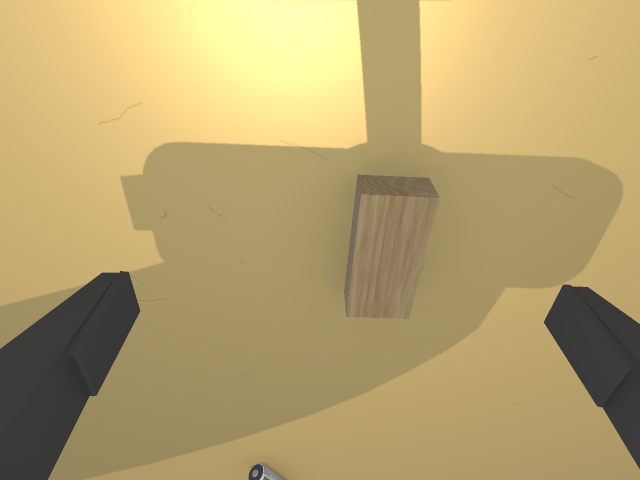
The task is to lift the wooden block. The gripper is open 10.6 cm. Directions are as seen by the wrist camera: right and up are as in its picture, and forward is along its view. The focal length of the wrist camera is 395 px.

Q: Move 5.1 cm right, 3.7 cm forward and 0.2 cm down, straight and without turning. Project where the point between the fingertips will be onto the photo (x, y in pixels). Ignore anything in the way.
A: (485, 287)

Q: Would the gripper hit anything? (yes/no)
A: no
